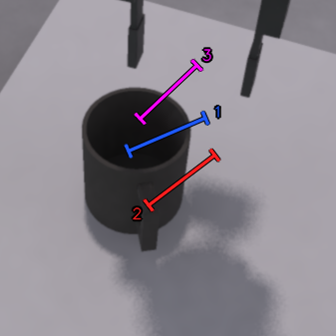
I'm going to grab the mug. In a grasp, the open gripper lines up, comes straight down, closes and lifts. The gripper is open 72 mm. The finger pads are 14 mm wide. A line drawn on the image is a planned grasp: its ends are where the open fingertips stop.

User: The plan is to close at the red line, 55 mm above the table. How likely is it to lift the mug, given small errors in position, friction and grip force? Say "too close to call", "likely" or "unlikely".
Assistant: unlikely
